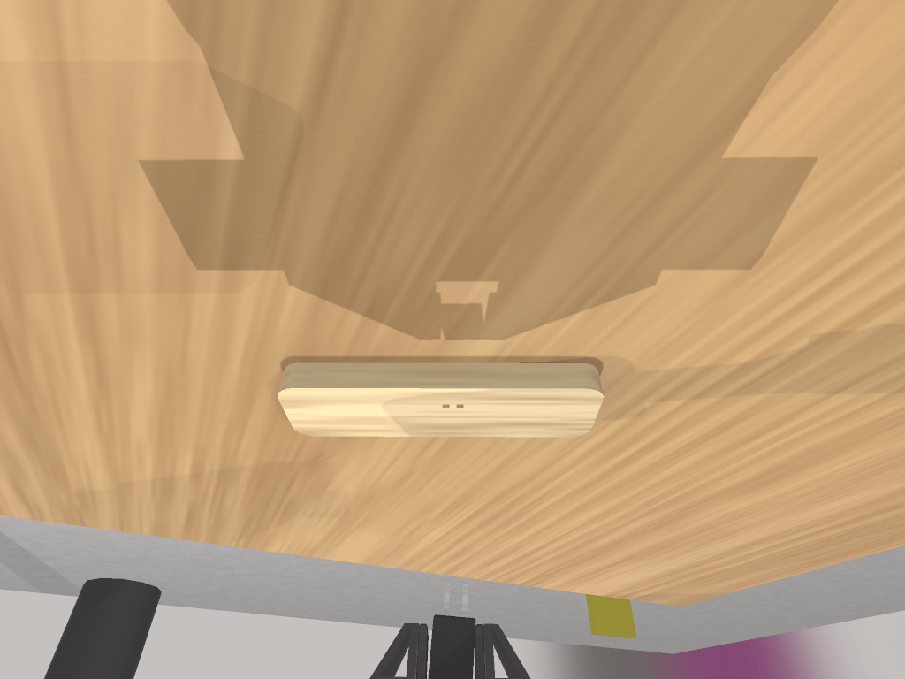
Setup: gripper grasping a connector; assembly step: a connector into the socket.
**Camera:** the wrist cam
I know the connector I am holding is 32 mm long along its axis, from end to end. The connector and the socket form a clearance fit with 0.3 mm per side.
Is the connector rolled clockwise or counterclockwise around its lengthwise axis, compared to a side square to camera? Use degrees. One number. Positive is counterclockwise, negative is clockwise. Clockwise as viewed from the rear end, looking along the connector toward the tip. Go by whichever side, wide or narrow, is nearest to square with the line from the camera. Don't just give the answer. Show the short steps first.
Across its tip, its midline runs from [445, 581] to [468, 583]
Square to the camera, that would run from [445, 580] to [468, 583]
So it's rolled about 1° counterclockwise
Final answer: +1

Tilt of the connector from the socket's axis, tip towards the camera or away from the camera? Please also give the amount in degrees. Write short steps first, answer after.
If it were straight, the connector would be seen about 76° from end-on
It's seen about 83° from end-on
Its rear end leans 83 - 76 = 7° away from the camera, so its tip points towards the camera
Final answer: towards, 7°

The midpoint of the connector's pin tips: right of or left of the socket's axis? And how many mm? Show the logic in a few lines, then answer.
Tip at [457, 582], socket at [452, 406]
Gap along the axis ≈ 40.6 mm
Pushed straight in, it lands at [458, 405]
Its miss has a component of 5.2 px right
Scale that way ≈ 4.04 px/mm
Offset = 5.2 / 4.04 = 1.3 mm
Final answer: right, 1.3 mm

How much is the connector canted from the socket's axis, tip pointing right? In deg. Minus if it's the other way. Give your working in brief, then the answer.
Tip at [457, 582]
10 mm back along its center line: [453, 639]
If it were straight, that would be at [457, 639]
The difference has a component of 3.8 px left
At about 5.33 px/mm, that's 3.8 / 5.33 = 0.7 mm
Its rear end leans asin(0.7 / 10) = 4° that way, so its tip points right
Final answer: +4

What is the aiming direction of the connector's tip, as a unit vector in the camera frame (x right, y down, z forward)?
[0.08, -0.85, 0.52]

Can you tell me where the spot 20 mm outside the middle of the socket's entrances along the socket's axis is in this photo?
[452, 483]

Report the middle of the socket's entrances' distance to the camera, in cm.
13.1 cm
